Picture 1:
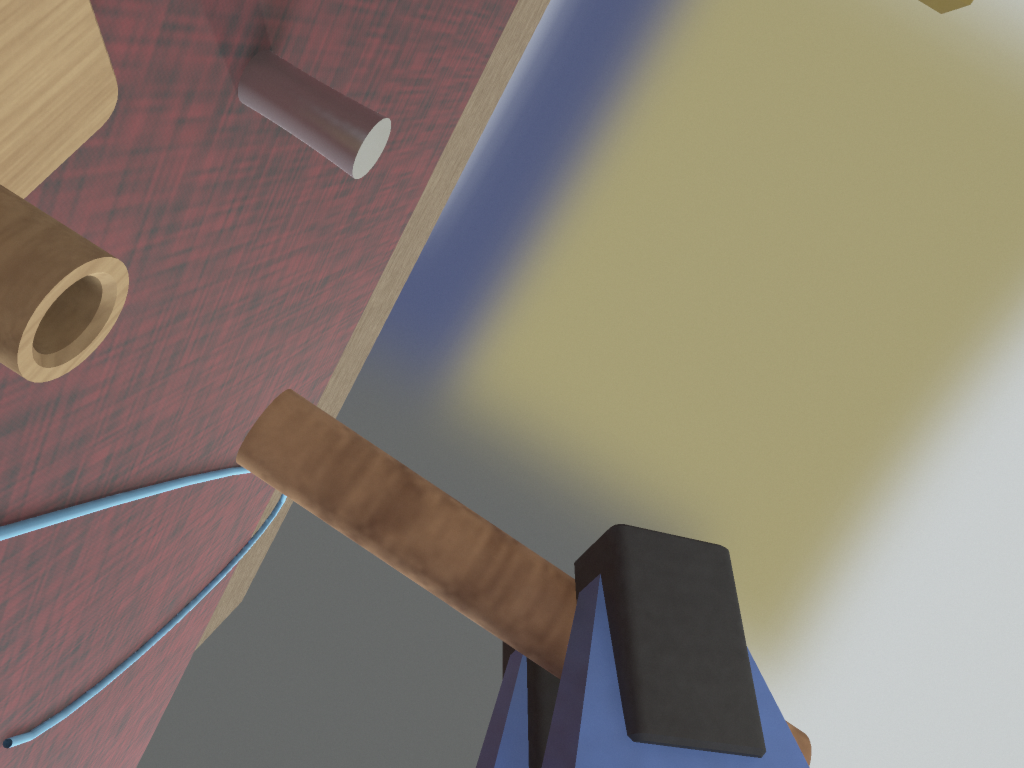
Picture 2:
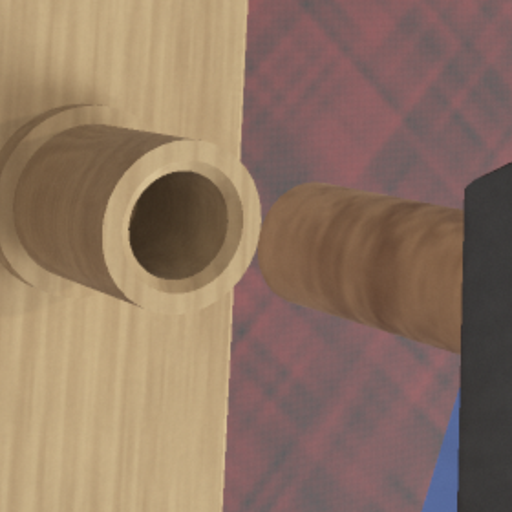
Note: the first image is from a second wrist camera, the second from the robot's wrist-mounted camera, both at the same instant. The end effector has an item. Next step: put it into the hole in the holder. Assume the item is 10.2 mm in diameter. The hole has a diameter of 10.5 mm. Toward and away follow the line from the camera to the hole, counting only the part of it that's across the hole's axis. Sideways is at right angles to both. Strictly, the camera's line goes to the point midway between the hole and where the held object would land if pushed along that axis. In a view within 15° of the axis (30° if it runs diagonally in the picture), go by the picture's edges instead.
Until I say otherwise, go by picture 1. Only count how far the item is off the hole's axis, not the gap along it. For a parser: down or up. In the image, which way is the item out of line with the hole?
up

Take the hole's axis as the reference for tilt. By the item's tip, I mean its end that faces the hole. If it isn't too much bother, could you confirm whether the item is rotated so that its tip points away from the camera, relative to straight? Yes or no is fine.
No

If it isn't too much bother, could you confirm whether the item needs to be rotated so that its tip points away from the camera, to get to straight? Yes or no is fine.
Yes
